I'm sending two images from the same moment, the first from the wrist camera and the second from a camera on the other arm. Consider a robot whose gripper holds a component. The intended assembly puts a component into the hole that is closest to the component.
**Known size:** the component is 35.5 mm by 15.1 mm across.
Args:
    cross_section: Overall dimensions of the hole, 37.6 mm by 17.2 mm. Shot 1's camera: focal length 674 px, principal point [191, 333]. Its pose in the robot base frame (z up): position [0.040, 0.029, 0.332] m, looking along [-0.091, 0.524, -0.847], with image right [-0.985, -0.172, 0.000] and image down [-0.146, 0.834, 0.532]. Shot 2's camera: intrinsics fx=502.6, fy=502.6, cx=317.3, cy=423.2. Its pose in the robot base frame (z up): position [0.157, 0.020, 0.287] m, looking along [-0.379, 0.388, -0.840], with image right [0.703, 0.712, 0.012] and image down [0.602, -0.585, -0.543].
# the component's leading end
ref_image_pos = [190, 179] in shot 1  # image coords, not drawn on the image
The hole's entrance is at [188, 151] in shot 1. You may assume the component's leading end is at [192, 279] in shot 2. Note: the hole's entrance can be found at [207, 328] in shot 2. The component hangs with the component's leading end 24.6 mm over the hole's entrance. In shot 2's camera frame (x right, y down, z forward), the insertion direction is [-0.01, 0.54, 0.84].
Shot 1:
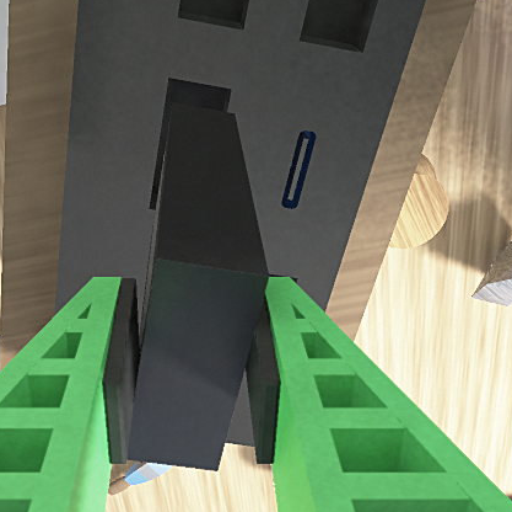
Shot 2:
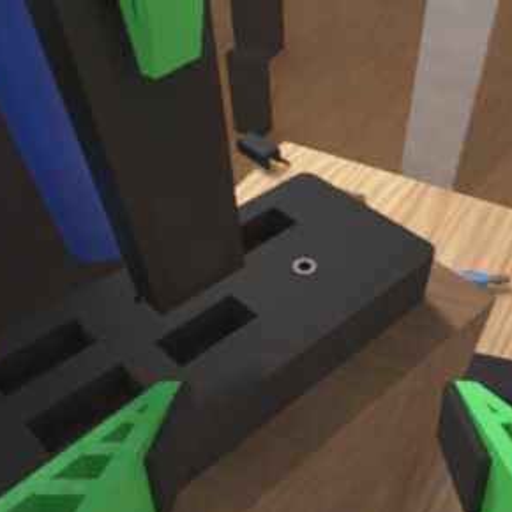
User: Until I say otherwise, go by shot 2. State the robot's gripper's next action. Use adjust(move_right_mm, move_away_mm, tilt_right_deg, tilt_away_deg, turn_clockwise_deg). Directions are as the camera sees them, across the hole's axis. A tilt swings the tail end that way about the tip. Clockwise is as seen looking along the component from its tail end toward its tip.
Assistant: adjust(0.9, -0.2, 0, 0, 0)

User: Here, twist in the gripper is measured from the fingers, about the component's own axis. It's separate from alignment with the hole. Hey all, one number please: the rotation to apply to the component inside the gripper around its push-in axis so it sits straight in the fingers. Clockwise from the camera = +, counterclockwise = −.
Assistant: -10°

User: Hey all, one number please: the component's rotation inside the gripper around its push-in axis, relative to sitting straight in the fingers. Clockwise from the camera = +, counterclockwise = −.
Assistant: 10°

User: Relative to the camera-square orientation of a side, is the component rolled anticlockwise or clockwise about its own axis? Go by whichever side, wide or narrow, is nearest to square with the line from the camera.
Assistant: anticlockwise
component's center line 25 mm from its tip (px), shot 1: [190, 217]
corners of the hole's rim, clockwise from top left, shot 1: [168, 77], [231, 89], [206, 218], [149, 209]
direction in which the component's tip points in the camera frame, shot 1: [0.00, -0.53, 0.85]
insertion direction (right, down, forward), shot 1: [0.00, -0.53, 0.85]
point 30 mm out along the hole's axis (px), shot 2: [191, 266]
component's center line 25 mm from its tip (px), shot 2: [175, 214]
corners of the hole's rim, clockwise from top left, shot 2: [153, 342], [230, 294], [258, 316], [180, 367]
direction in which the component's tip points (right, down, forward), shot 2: [-0.01, 0.54, 0.84]
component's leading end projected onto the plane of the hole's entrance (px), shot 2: [204, 328]
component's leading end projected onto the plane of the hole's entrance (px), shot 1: [190, 149]
